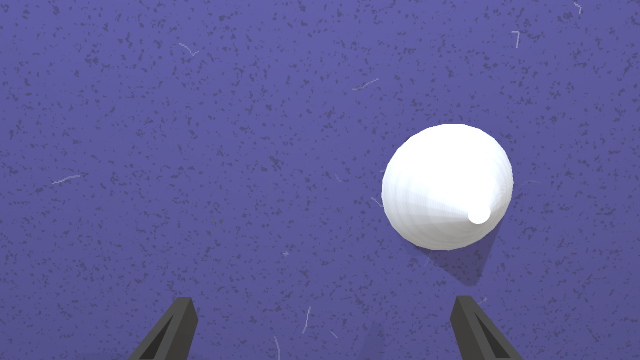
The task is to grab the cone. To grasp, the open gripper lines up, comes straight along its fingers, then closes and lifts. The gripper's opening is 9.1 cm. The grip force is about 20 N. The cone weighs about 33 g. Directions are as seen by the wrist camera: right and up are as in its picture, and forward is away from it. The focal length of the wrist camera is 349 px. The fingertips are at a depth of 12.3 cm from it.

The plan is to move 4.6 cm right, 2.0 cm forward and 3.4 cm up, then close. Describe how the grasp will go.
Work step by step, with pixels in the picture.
Open fingertips: (323, 208) and (545, 206)
Their height above the table: 1.9 cm
Way in: clear.
The fingers overlap it by 1.4 cm from their tips.
They meet a corner or a slope.
That's too steep for friction to hold.
Answer: It slips out of the fingers as they lift.

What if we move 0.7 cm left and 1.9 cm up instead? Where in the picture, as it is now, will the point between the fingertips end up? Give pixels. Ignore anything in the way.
(304, 254)

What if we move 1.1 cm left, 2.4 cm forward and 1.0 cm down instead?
(297, 311)

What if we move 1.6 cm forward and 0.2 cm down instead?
(323, 299)
